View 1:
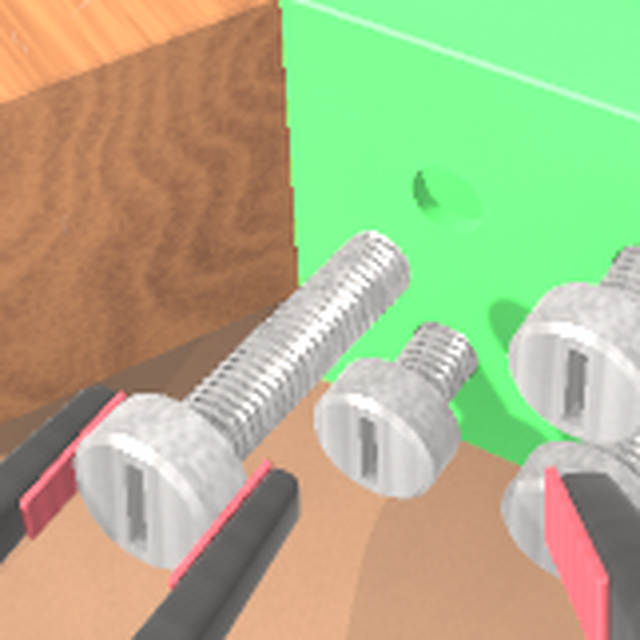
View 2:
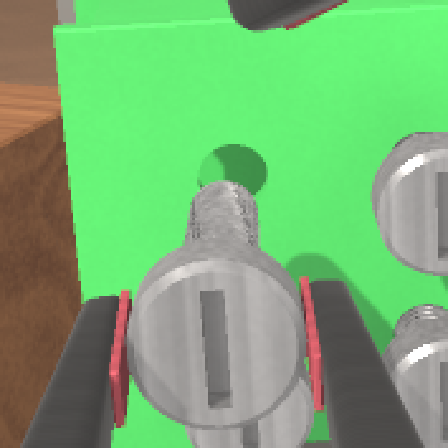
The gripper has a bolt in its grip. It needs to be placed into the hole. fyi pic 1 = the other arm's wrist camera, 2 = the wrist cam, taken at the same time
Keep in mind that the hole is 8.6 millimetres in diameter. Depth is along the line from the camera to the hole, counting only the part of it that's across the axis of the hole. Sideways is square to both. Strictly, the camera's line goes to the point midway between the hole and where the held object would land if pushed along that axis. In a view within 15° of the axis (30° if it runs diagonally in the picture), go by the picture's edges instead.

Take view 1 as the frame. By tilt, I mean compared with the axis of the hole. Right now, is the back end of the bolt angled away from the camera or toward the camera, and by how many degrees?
Toward the camera, 5 degrees
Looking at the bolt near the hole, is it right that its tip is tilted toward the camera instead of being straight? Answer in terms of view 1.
No
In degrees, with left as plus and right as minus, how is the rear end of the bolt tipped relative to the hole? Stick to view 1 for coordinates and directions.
+4°
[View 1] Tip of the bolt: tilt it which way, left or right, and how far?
4° to the left
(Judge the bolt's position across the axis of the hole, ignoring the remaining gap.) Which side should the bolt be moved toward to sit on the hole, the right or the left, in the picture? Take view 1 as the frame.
right
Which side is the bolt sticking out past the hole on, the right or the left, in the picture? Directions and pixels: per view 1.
left
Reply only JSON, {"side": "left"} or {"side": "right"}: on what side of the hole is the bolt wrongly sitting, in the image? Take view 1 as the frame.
{"side": "left"}
